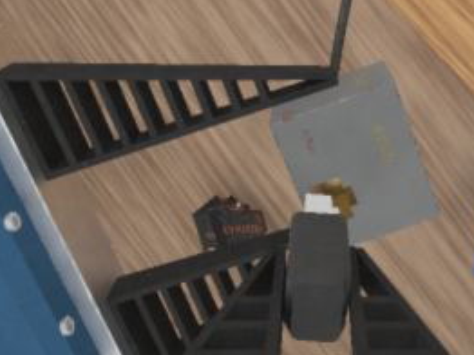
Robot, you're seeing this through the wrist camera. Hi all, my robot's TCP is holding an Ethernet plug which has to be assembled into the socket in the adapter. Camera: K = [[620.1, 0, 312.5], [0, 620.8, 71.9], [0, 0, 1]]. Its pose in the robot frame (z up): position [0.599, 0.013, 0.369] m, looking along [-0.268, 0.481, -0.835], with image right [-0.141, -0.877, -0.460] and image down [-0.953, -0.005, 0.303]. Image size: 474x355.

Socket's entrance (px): (333, 201)
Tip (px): (316, 214)
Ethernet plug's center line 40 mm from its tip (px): (317, 310)
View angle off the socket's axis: 27.5°
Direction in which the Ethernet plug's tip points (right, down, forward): [0.00, -0.26, 0.97]
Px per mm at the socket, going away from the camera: 3.4
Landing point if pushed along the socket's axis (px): (316, 210)

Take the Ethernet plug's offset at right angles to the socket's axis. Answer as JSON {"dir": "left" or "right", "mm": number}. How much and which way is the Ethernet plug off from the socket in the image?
{"dir": "left", "mm": 4.8}

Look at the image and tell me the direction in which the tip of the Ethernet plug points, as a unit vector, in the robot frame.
[-0.02, 0.46, -0.89]

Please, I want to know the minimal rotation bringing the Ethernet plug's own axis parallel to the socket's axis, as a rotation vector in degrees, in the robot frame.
[2, -1, 0]

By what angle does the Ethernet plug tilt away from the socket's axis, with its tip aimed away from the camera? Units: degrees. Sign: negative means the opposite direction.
0.8

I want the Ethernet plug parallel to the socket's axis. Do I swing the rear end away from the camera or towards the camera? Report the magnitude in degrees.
Away, 0.8°

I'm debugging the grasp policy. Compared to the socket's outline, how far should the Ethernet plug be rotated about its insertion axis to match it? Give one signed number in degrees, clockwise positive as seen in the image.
-24.4°

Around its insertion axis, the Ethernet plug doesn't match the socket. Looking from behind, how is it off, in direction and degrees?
Clockwise by 24.4°

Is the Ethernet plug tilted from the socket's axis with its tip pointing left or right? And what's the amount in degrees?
Right, 2.1°

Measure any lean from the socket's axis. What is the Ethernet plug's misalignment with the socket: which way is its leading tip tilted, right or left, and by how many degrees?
Right, 2.1 degrees

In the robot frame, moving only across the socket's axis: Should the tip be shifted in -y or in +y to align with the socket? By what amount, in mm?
-y, 4.2 mm

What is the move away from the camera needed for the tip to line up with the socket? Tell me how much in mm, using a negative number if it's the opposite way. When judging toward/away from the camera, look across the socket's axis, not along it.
-2.0

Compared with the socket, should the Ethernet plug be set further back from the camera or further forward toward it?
Further forward

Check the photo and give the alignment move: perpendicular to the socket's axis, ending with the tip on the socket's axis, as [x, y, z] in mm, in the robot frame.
[1.8, -4.2, -2.4]
